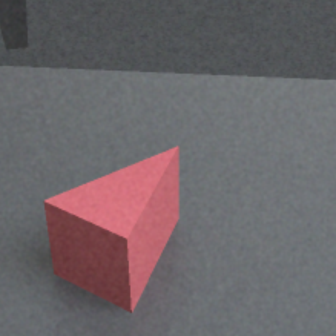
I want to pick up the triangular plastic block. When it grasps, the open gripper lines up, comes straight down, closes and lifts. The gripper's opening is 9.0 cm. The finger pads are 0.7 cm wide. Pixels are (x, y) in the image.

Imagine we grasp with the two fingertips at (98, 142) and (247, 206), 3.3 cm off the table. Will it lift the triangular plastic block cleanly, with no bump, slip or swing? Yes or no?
Yes
